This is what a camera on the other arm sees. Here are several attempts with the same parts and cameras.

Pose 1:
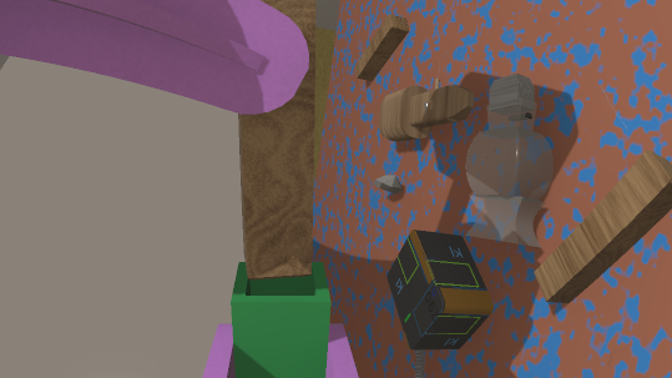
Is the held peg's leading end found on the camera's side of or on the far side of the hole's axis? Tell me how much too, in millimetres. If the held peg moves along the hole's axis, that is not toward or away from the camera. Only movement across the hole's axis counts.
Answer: 1.8 mm to the camera's side
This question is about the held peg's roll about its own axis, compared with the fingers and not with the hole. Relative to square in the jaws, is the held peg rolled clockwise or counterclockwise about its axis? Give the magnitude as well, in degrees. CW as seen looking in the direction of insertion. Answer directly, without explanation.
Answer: 0°
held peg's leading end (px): (276,266)

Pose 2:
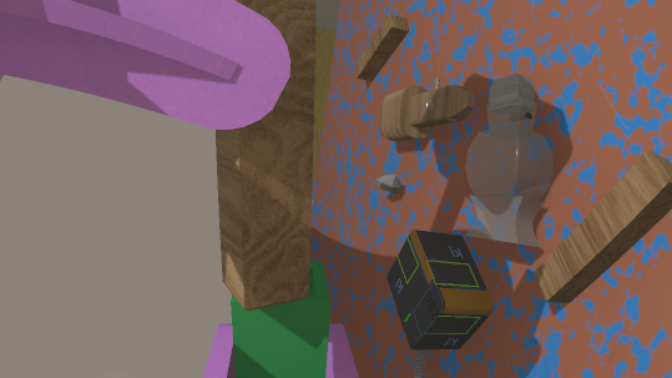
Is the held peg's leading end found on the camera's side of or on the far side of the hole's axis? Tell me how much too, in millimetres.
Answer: 12.3 mm to the camera's side
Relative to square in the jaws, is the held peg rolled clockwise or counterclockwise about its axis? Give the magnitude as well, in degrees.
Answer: 24° counterclockwise
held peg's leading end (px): (264,292)
